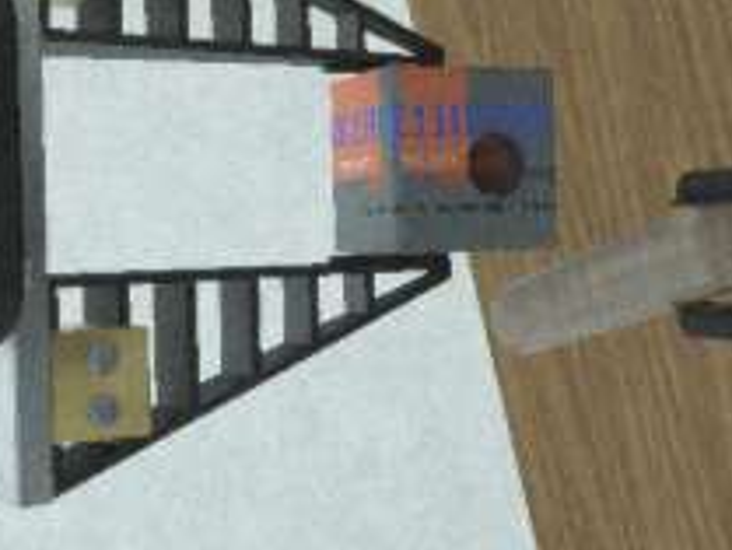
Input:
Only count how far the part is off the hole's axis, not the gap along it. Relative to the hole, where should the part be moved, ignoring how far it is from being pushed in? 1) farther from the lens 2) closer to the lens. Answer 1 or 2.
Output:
1
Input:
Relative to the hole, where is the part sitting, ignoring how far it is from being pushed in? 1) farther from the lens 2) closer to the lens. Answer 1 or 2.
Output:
2
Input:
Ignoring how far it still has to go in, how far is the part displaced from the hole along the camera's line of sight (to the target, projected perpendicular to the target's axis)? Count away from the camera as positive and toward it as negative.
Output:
-12 mm
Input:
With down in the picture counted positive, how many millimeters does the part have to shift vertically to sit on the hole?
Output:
-26 mm
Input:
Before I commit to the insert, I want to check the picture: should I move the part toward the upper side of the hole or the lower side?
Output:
Move it toward the upper side in the picture.
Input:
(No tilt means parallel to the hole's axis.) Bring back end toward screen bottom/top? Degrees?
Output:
Toward screen bottom, 13.2°
